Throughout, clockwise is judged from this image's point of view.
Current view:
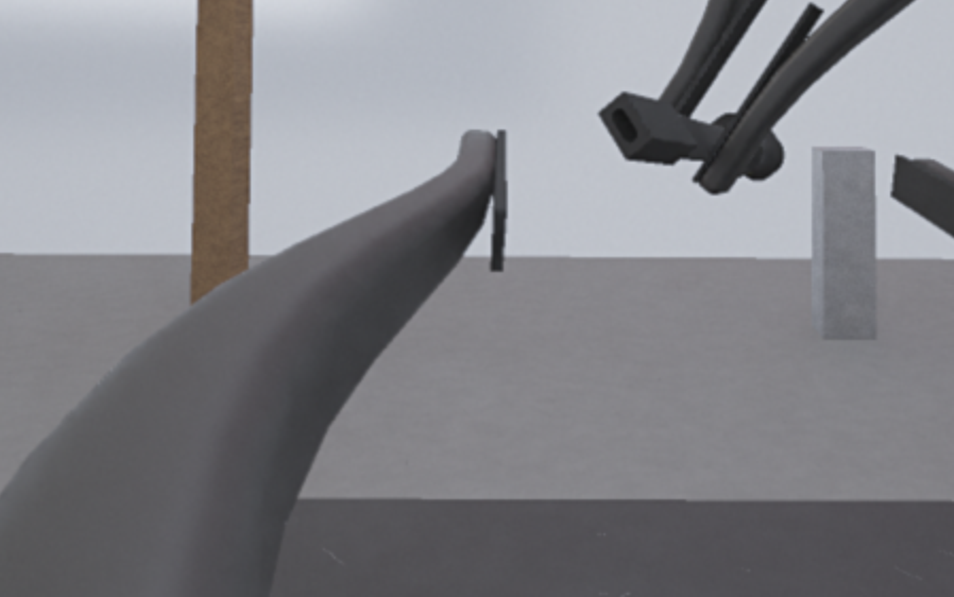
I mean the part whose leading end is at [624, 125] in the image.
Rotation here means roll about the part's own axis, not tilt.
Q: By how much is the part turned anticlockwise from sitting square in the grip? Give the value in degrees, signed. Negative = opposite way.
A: -18.5
